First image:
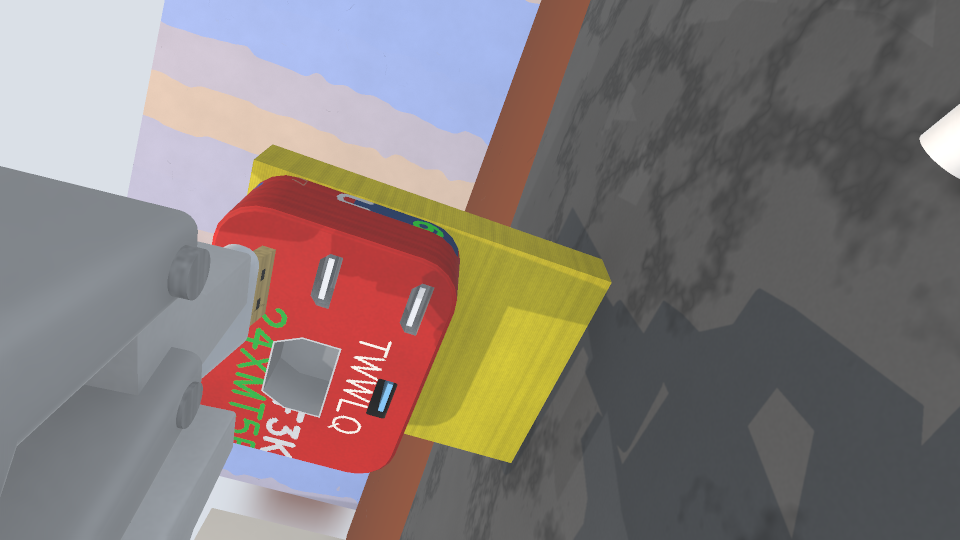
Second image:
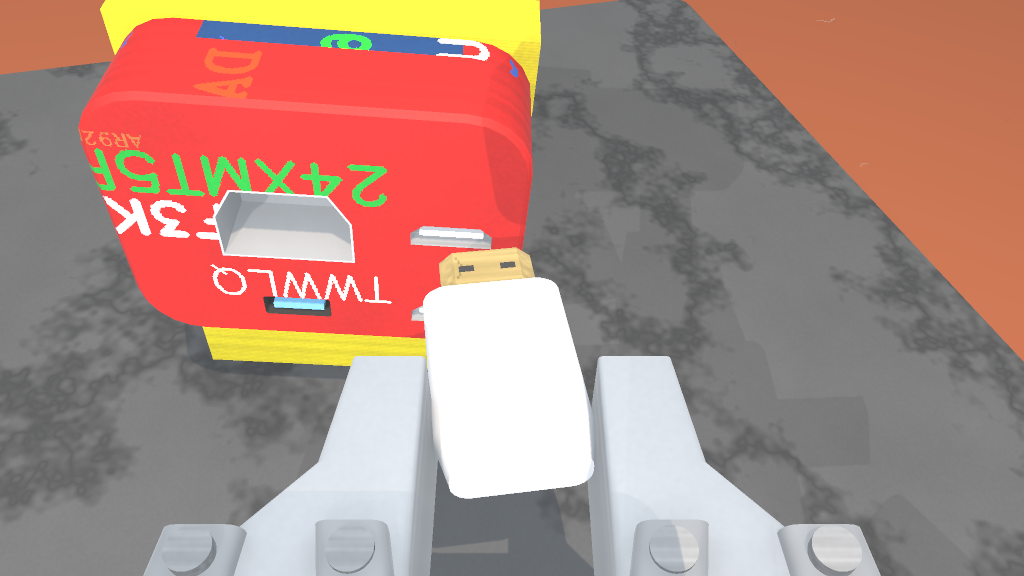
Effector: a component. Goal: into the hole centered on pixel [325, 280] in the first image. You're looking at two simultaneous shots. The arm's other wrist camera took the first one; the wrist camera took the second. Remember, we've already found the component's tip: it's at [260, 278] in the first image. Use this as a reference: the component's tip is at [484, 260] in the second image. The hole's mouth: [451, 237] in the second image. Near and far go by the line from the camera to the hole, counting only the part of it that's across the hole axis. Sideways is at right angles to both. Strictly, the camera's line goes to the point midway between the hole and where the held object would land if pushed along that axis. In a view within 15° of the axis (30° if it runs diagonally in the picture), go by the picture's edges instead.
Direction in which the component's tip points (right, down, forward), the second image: [-0.13, -0.64, 0.75]
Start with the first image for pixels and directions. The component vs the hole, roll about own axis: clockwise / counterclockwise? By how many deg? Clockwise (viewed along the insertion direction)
4.9 degrees counterclockwise
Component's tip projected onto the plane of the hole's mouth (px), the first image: [284, 245]
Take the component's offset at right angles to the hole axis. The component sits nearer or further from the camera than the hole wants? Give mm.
Nearer, 2.8 mm.
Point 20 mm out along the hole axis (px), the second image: [445, 326]
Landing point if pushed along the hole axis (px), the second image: [486, 194]
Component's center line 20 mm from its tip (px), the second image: [500, 352]
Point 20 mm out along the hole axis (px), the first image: [300, 330]
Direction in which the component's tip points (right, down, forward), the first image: [0.10, -0.31, 0.94]
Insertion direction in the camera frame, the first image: [0.00, -0.47, 0.88]
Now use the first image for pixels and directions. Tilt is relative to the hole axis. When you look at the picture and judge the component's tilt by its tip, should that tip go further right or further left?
The tip should go further left.
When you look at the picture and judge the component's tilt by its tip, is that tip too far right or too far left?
The tip is too far right.
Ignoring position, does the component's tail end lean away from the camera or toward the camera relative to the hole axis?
Toward
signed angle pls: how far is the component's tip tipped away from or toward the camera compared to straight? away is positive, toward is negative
+4.7°
